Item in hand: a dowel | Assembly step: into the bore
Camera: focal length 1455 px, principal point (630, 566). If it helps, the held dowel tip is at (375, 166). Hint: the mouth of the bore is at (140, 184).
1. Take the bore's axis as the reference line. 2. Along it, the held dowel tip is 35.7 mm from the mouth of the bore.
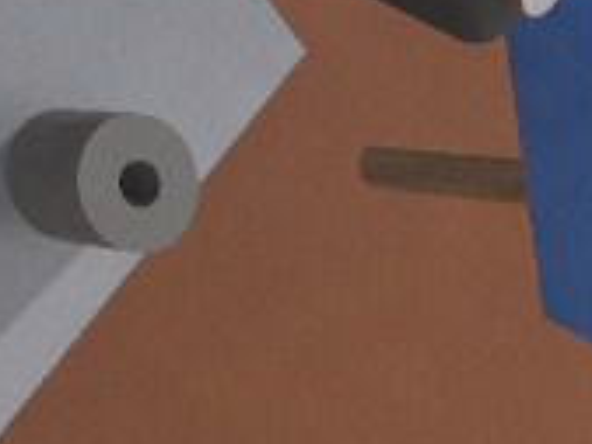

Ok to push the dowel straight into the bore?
Not yet. Tilt the dowel's rear end 3° away from the camera, pivoting on its leading end. Move the dowel 4.6 mm down in the image and 5.7 mm towards the camera. Then push it straight in.
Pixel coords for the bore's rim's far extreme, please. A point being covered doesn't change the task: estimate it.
(160, 185)
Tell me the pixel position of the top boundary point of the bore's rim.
(140, 159)
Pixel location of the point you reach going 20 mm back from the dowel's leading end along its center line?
(502, 178)
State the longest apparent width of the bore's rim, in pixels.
48 px
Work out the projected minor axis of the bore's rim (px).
41 px
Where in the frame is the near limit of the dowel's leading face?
(358, 164)
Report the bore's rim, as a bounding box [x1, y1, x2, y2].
[119, 159, 160, 207]
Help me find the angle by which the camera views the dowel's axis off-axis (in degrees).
39°
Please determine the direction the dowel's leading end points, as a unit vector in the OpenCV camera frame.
[-0.74, -0.24, 0.63]
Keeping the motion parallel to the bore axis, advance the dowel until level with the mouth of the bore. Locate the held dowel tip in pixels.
(181, 149)
